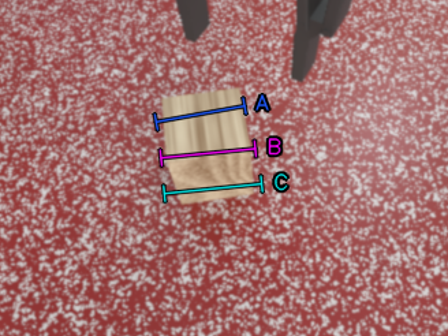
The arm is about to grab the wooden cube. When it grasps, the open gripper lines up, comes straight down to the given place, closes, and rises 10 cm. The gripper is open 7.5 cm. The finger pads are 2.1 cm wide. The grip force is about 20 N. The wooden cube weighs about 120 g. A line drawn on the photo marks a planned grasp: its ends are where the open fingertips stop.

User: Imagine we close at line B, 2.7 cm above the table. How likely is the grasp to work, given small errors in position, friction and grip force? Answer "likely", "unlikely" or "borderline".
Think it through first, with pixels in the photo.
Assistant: Open fingertips: (161, 157) and (255, 148)
Way in: clear.
The fingers overlap it by 3.2 cm from their tips.
Width at the pads: 5.9 cm
Once gripped, the pads press on it head-on.
Weight: about 120 g
Center of mass: (209, 148), 0.3 cm horizontally from the middle of where it's gripped
The pads can hold that.
Answer: likely
